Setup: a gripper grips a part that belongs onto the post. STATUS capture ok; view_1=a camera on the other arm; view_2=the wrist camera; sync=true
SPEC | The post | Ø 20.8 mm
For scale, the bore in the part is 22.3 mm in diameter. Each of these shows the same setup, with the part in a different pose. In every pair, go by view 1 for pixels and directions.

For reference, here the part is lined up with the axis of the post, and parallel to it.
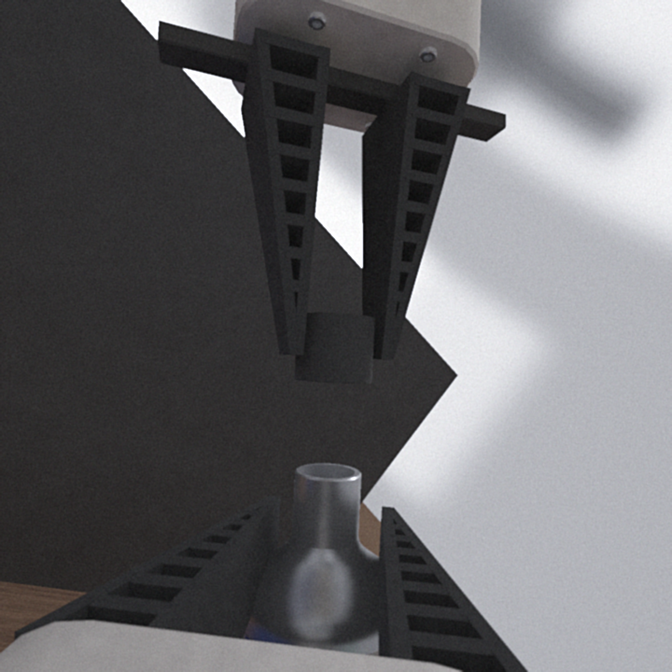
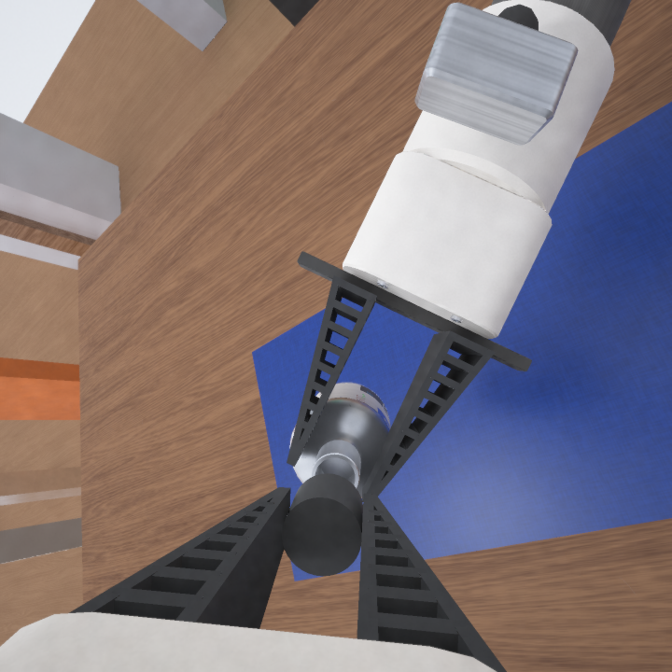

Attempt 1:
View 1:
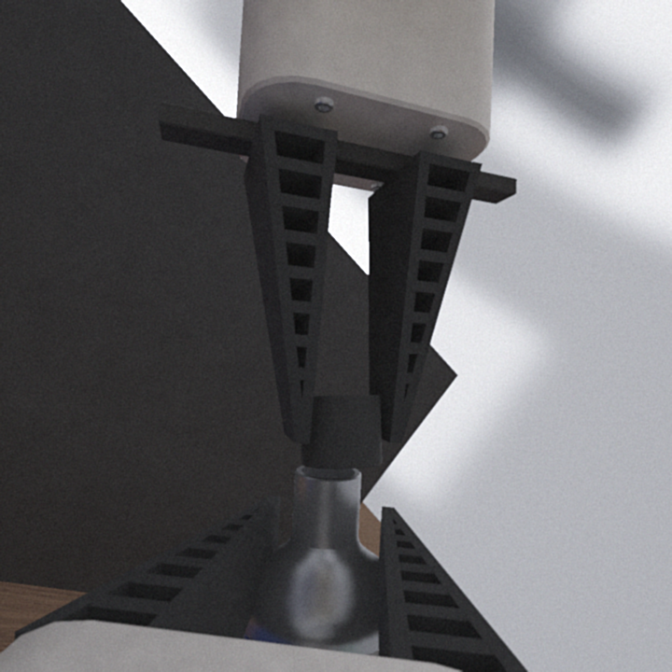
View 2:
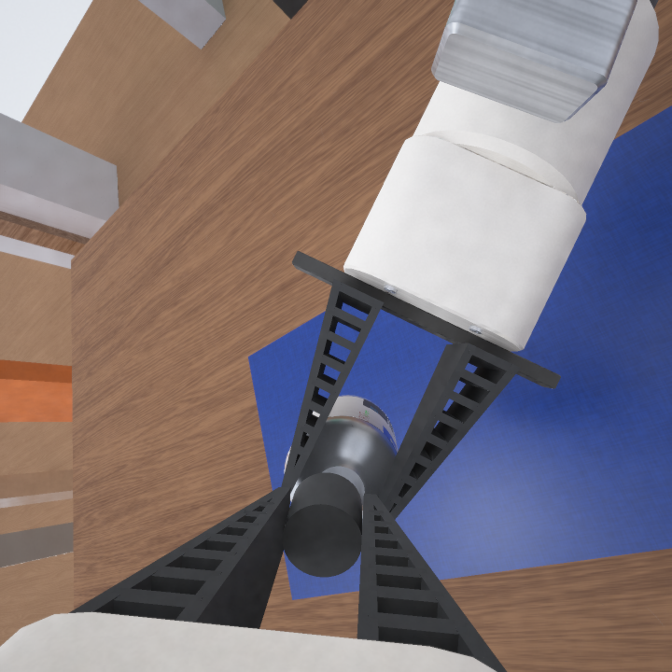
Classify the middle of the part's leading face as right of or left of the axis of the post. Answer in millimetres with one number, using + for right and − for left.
4.0
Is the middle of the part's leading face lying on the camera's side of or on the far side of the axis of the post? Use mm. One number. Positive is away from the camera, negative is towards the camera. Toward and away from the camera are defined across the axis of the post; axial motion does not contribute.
-3.3
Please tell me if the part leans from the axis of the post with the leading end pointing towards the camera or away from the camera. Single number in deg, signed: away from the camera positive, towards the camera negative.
-6
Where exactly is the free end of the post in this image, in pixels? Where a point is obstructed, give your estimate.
(328, 471)
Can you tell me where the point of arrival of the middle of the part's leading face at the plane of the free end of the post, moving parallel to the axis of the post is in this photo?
(341, 474)
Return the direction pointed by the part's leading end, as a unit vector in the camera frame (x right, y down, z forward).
[0.02, 0.99, -0.16]
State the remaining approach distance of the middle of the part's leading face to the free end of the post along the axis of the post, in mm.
3.4 mm

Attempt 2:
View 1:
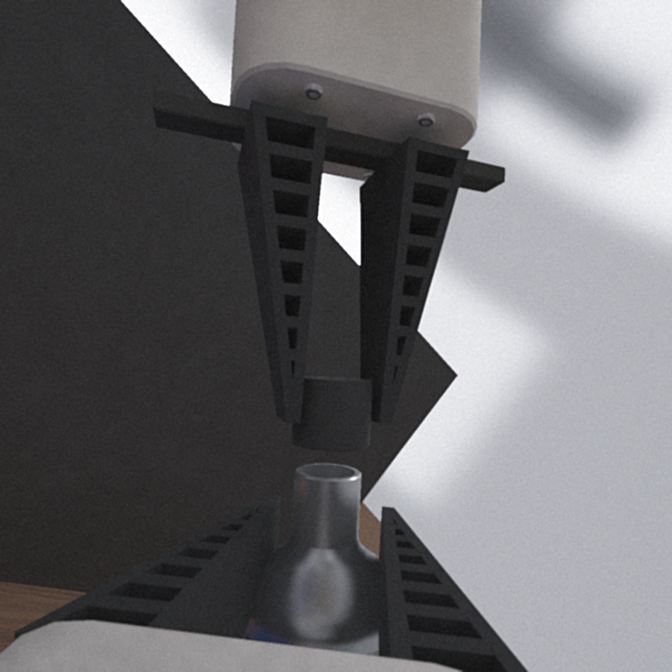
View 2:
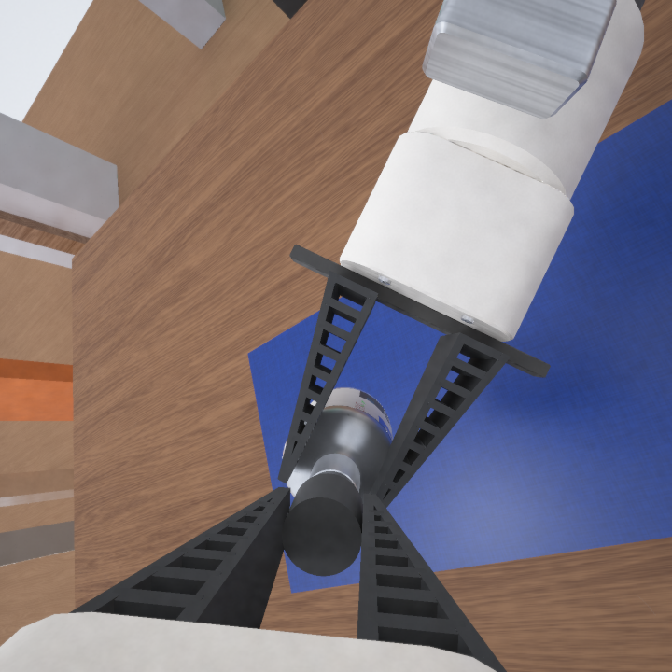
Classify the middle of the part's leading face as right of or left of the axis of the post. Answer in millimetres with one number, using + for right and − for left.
0.2
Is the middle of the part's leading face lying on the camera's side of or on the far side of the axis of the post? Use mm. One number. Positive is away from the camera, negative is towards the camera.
0.1
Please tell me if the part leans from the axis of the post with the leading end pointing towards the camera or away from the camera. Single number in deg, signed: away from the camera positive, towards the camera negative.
0
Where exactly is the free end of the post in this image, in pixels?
(328, 471)
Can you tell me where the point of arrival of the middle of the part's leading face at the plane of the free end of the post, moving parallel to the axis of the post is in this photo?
(328, 470)
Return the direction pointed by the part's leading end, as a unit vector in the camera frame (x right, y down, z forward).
[-0.05, 1.00, -0.06]
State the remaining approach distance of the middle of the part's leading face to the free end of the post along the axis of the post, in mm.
8.6 mm

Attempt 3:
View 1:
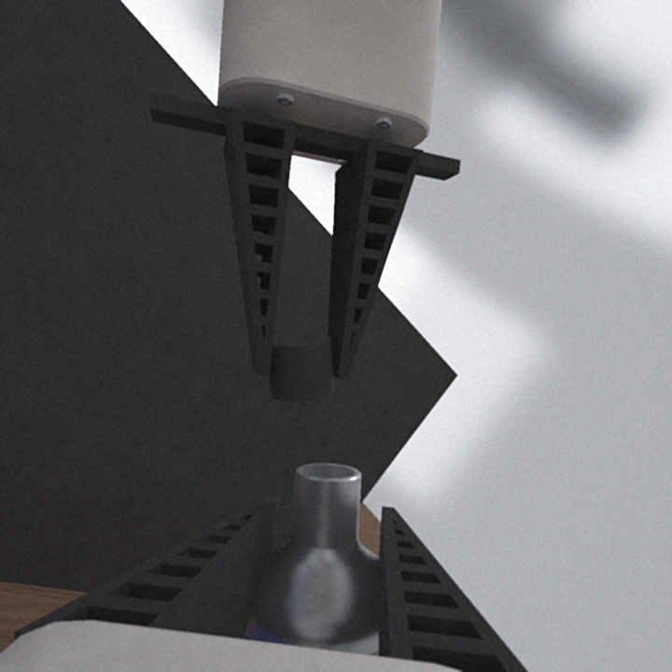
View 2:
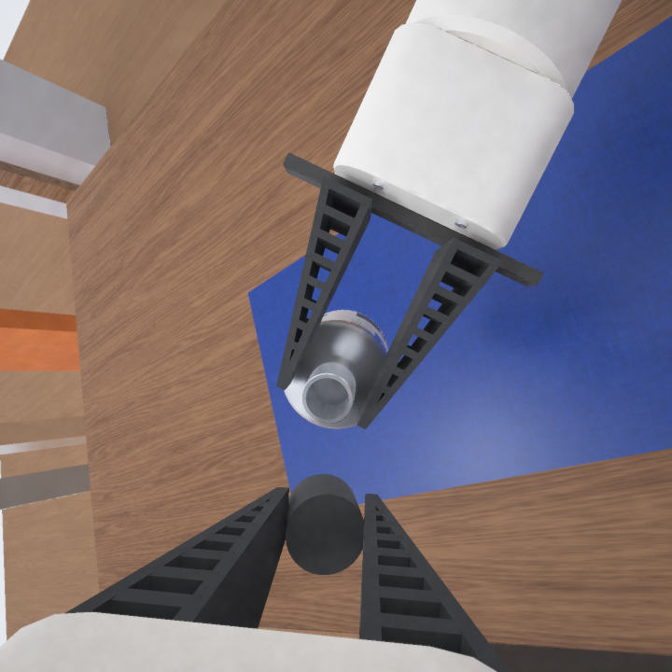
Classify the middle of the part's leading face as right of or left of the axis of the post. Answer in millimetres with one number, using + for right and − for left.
-10.4
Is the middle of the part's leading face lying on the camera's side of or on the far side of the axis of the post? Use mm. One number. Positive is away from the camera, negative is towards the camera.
31.8
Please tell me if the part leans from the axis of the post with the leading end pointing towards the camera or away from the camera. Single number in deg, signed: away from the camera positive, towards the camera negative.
12
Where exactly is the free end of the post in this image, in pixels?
(328, 471)
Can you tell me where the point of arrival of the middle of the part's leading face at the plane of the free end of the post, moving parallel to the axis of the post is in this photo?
(299, 448)
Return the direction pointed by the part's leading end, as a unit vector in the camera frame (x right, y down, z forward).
[0.06, 0.99, 0.16]
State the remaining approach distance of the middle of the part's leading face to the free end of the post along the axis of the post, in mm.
21.9 mm

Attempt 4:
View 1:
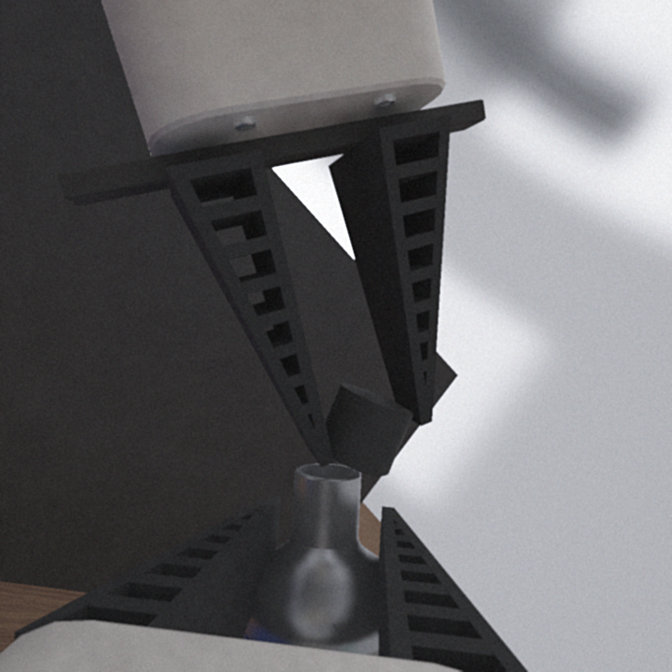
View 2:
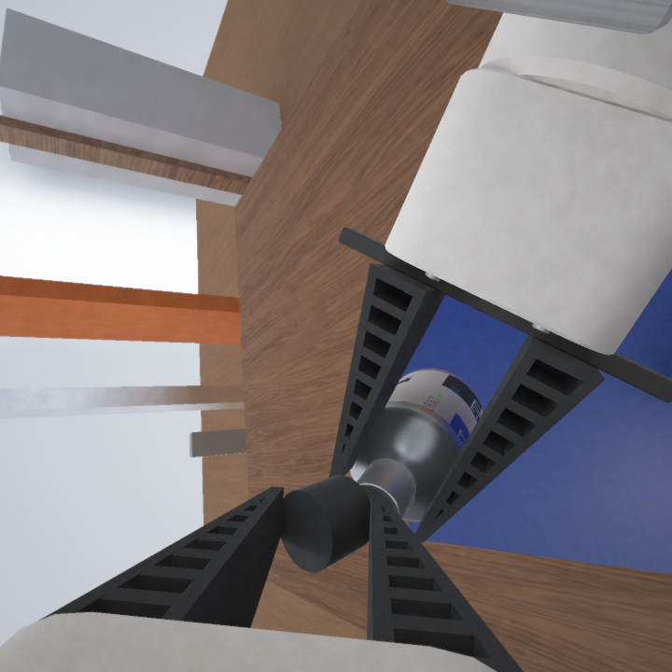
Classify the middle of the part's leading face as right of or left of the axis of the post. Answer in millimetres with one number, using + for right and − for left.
7.6
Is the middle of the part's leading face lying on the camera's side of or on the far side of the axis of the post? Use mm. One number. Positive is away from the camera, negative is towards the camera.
2.4
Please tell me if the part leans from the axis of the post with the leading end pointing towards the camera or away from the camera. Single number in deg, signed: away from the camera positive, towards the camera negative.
4
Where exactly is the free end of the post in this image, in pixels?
(328, 471)
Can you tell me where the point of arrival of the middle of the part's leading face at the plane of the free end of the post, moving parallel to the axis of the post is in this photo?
(352, 470)
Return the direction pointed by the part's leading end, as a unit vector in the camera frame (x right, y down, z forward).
[-0.37, 0.93, 0.01]
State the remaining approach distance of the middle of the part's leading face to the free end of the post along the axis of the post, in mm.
4.2 mm
